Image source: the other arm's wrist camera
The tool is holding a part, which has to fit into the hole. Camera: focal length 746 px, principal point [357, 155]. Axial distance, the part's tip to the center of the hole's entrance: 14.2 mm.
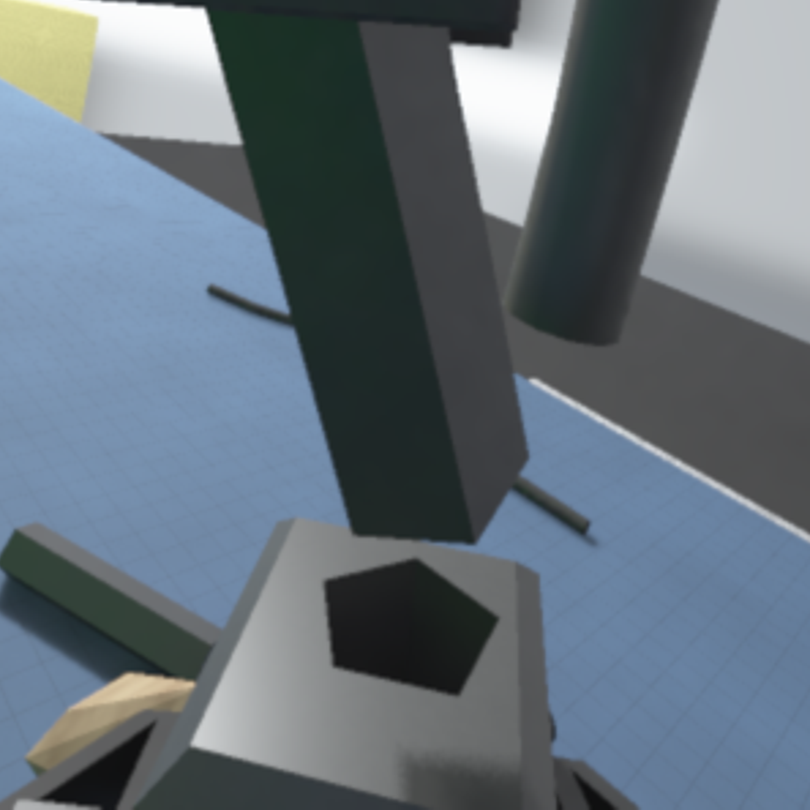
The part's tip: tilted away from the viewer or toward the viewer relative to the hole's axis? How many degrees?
Away, 12°

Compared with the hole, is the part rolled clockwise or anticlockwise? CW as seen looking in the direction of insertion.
Clockwise

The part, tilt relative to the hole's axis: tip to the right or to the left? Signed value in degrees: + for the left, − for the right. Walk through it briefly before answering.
Tip at [431, 476]
30 mm back along its center line: [334, 67]
If it were straight, that would be at [474, 50]
The difference has a component of 130.8 px to the left
At about 15.89 px/mm, that's 130.8 / 15.89 = 8.2 mm
Its rear end leans asin(8.2 / 30) = 16° that way, so its tip points to the right
So: -16

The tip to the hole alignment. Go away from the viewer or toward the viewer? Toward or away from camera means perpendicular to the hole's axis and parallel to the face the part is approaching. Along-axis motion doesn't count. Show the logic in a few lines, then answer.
Tip at [431, 476], hole at [405, 619]
Gap along the axis ≈ 14.2 mm
Pushed straight in, it lands at [412, 657]
Its miss has a component of 36.5 px toward the viewer
Scale that way ≈ 9.9 px/mm
Offset = 36.5 / 9.9 = 3.7 mm
So: Away

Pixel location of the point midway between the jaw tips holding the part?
[331, 27]

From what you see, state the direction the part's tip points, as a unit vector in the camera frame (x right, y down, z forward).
[0.22, 0.93, 0.28]

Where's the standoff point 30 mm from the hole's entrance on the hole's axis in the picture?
[443, 246]

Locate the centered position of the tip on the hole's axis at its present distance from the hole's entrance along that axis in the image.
[423, 448]

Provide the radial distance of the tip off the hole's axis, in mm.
3.8 mm
